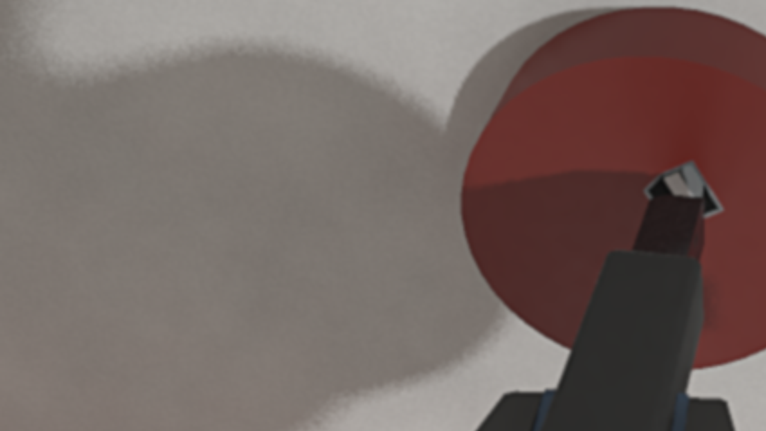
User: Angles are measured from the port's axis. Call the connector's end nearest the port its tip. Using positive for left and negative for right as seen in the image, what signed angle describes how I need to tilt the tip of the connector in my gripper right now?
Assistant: 4°
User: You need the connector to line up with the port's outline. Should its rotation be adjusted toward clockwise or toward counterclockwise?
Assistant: It should be adjusted toward counterclockwise.
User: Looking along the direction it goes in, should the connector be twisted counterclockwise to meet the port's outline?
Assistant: Yes.
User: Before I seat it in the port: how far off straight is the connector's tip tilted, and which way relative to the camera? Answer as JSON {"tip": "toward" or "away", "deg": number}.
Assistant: {"tip": "toward", "deg": 6}
